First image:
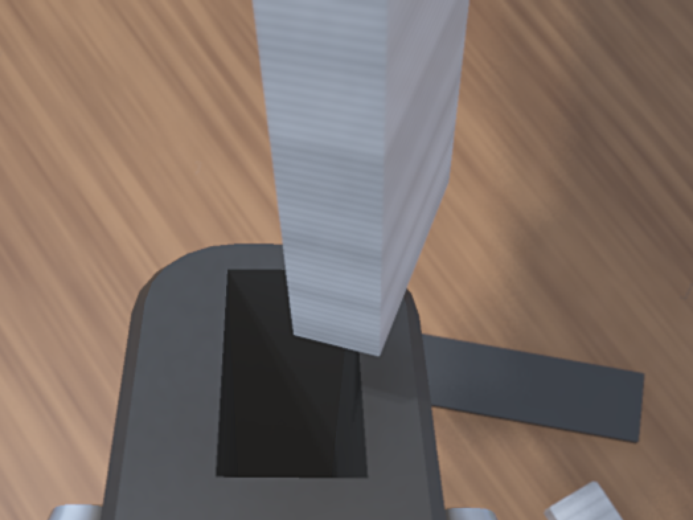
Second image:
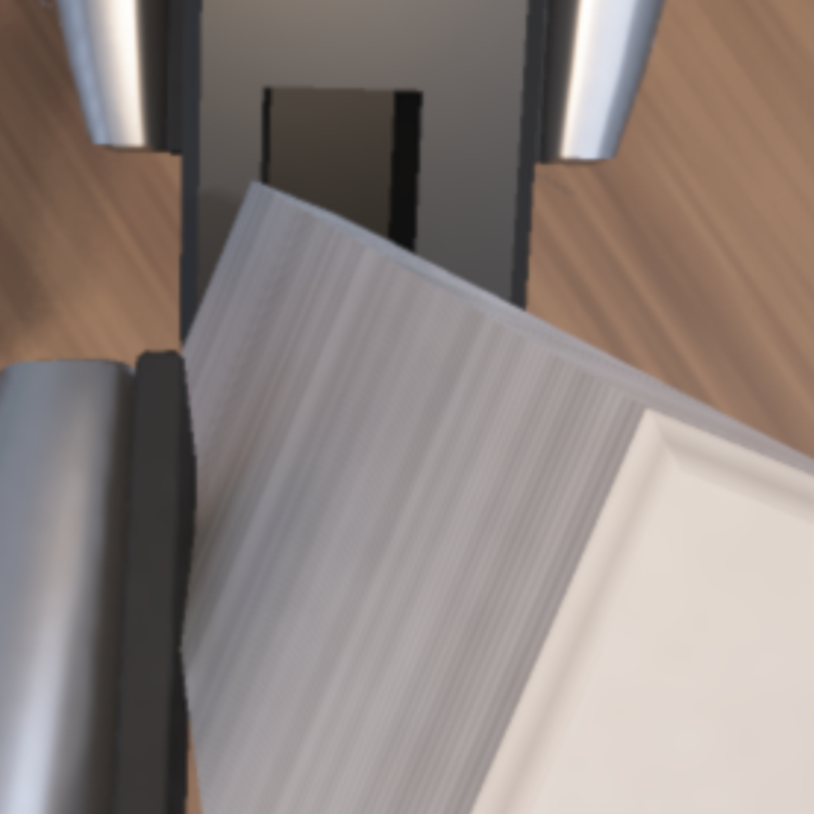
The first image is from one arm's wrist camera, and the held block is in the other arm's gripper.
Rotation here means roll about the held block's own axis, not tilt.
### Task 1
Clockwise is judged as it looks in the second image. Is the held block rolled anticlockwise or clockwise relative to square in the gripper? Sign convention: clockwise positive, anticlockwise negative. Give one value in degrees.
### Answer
23
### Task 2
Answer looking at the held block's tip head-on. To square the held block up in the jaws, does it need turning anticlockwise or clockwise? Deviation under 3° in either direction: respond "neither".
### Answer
Clockwise
